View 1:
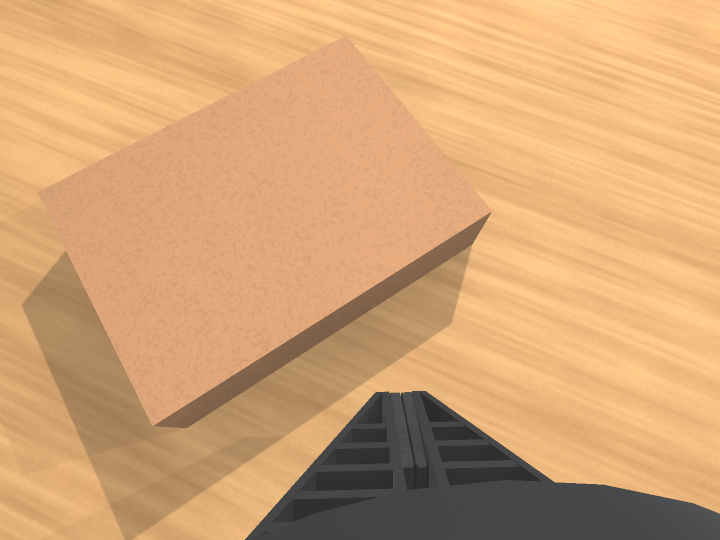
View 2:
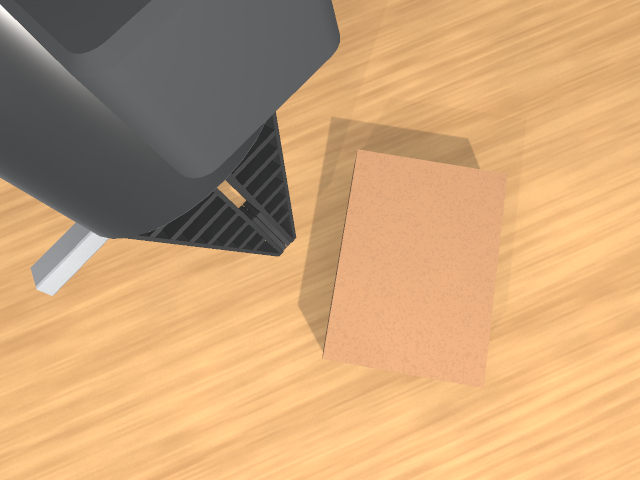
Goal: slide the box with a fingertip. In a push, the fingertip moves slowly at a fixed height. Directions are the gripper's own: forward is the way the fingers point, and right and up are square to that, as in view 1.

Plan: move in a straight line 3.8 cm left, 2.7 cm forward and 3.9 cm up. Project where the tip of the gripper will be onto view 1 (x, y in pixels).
(244, 231)

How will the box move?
It slides, and turns clockwise by about 20° (seen from above).
